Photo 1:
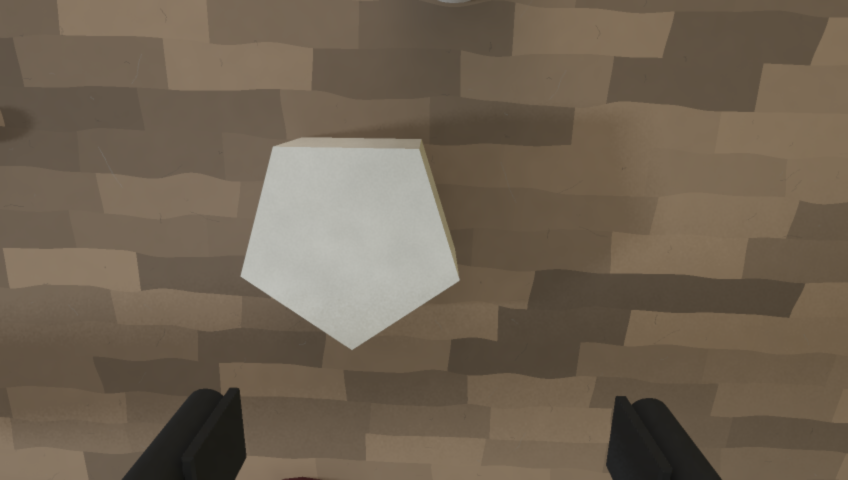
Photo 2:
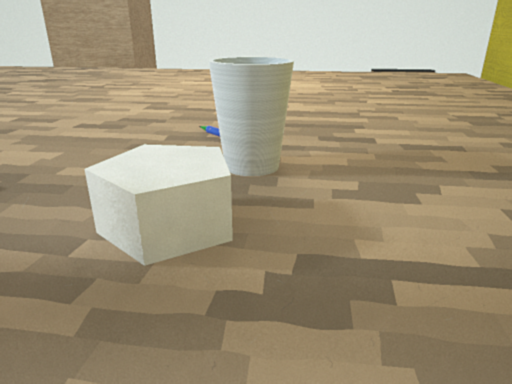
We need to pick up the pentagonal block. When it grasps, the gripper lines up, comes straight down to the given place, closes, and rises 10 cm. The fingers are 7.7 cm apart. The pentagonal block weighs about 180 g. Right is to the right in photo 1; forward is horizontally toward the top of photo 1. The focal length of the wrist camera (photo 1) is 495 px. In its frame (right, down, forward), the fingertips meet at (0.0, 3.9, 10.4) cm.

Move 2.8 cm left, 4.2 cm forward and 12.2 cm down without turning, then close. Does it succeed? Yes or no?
Yes

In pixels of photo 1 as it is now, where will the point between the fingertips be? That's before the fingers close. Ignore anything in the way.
(363, 155)

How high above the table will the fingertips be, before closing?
1.2 cm

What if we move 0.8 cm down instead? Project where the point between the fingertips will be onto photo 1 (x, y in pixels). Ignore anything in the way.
(426, 402)

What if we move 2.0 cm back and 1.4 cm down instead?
(426, 459)
